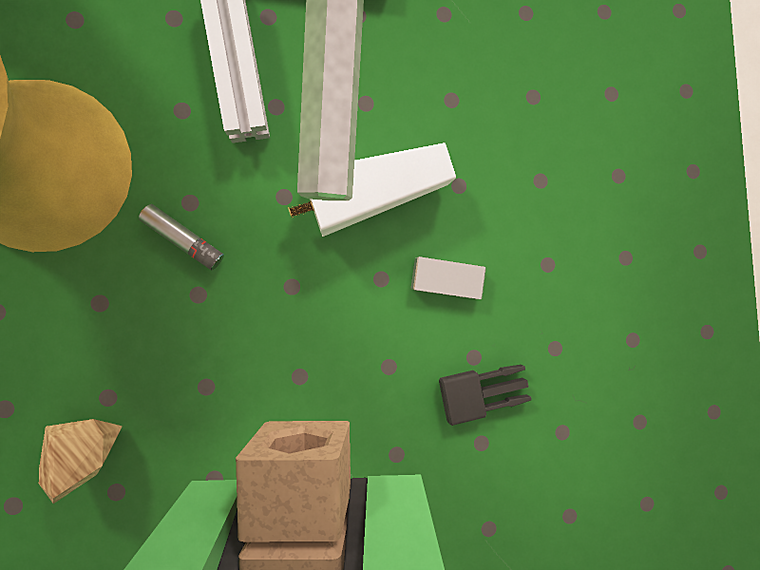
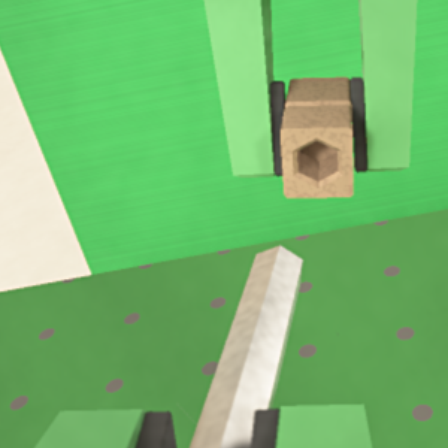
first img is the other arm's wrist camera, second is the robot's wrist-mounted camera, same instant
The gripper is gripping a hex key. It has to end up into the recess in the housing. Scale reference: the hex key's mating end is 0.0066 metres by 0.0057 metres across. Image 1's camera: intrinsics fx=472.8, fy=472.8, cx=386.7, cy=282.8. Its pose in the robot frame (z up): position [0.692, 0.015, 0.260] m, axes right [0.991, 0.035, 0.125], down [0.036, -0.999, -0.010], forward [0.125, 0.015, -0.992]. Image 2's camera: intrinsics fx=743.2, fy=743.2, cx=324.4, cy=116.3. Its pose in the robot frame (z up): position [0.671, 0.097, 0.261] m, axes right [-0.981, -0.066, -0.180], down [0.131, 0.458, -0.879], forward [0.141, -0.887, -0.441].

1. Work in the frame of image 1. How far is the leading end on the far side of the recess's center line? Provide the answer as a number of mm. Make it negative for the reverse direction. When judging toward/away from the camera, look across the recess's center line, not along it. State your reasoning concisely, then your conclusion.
Image 1: leading end at [325, 198], recess at [298, 438]
Image 2: leading end at [279, 266], recess at [317, 163]
Let g be the gap along the axis, d the offset away from image 1's camera, and s the offset to the right in image 1
s ≈ 3.8 mm
In image 1 it looks 26.1 mm out along the axis: 0.94 g + 0.35 d - 0.01 s = 26.1
In image 2 it looks 13.0 mm out along the axis: 0.46 g + 0.86 d + 0.24 s = 13.0
Solving: g = 28.2 mm, d = -1.0 mm
Answer: -1.0
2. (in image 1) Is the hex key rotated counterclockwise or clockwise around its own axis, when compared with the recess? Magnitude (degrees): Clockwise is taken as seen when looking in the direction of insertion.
clockwise, 6°
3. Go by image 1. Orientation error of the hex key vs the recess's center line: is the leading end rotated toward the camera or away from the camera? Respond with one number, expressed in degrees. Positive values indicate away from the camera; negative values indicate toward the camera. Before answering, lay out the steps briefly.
If it were straight, the hex key would be seen about 98° from end-on
It's seen about 95° from end-on
Its rear end leans 98 - 95 = 3° toward the camera, so its leading end points away from the camera
Answer: +3
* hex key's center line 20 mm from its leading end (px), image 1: [334, 18]
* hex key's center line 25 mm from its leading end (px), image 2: [236, 416]
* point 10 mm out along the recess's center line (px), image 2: [315, 195]
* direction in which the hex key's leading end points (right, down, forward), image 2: [0.10, -0.37, 0.92]
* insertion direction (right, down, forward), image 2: [0.02, -0.40, 0.92]
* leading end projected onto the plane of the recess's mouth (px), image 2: [292, 161]
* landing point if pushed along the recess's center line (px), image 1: [330, 439]
